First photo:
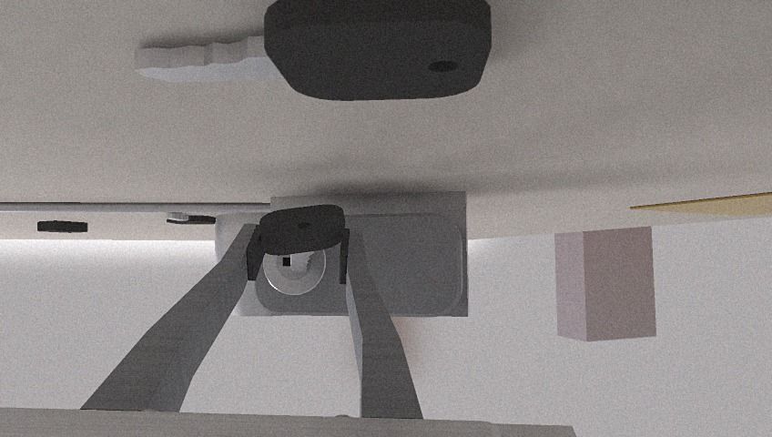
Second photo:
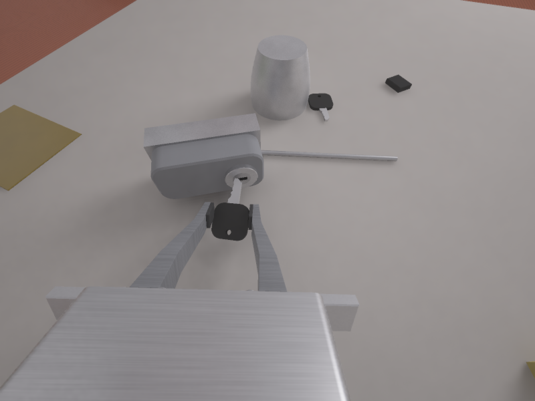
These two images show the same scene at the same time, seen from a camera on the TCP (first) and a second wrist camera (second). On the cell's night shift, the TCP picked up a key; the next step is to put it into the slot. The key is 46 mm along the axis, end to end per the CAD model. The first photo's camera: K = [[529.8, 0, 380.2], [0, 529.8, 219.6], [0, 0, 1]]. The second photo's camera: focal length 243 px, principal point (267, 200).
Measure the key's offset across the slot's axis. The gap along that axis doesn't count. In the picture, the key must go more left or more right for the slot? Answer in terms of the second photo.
More right

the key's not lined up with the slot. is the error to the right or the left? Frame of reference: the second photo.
to the left

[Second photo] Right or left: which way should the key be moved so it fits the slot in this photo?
right

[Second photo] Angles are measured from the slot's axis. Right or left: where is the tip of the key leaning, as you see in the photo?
right

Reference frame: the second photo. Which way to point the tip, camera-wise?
Away from the camera.

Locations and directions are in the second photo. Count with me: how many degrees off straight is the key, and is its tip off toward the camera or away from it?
23 degrees, toward the camera.

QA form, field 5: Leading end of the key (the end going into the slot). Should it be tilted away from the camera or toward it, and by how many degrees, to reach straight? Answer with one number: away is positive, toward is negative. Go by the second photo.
23°

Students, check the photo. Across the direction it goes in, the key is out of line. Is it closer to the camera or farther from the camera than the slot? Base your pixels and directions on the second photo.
Closer

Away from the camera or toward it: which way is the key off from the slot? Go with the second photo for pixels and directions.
toward

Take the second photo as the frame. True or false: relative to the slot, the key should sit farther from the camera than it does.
True
